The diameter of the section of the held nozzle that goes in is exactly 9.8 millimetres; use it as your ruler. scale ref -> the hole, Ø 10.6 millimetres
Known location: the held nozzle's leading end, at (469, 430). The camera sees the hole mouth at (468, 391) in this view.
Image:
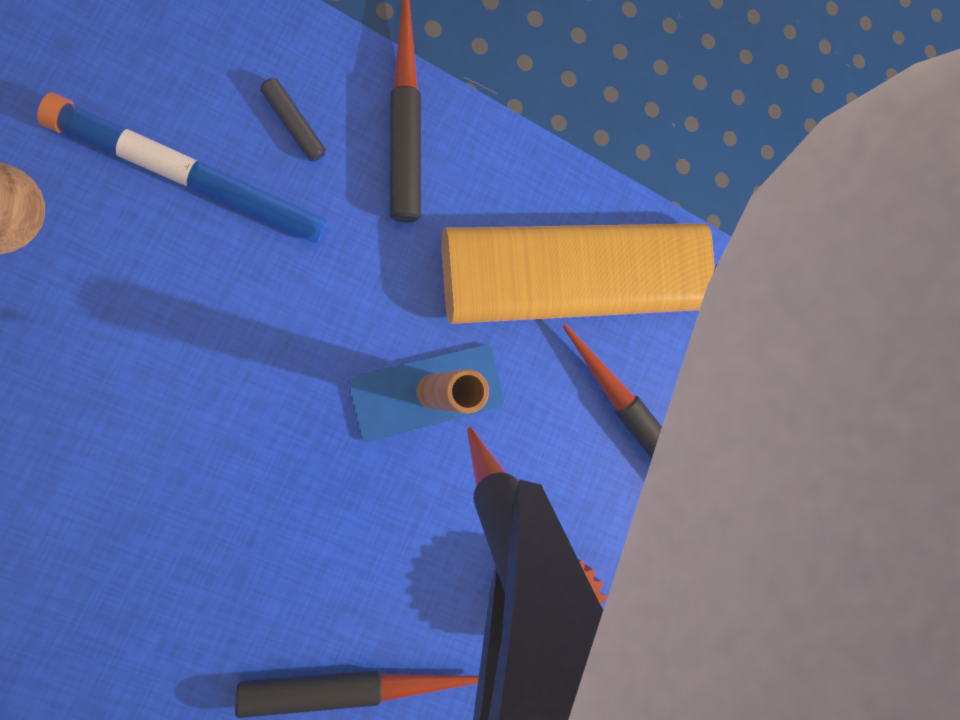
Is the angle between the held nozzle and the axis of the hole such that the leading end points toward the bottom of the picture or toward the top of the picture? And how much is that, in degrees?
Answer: 17° up
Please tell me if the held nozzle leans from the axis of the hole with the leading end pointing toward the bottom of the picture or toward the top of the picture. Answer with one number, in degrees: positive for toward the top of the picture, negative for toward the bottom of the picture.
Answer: 17
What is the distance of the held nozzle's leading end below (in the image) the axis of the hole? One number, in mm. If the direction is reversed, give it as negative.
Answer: 11.8
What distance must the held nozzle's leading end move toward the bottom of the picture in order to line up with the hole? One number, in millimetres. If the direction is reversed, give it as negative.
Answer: -11.8
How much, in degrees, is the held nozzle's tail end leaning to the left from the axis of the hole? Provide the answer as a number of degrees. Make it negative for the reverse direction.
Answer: 4
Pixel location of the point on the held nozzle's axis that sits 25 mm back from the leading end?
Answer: (484, 463)
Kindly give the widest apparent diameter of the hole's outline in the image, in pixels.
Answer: 33
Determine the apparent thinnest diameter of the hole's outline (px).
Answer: 32
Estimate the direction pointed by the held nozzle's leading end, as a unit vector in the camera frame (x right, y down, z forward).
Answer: [-0.17, -0.26, 0.95]
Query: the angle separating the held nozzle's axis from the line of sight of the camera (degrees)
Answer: 23
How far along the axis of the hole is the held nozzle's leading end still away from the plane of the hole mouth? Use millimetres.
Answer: Hard to tell when looking along the axis: about 0 to 14 mm. A side view would help.
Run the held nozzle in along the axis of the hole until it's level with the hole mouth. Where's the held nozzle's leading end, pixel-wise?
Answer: (462, 428)
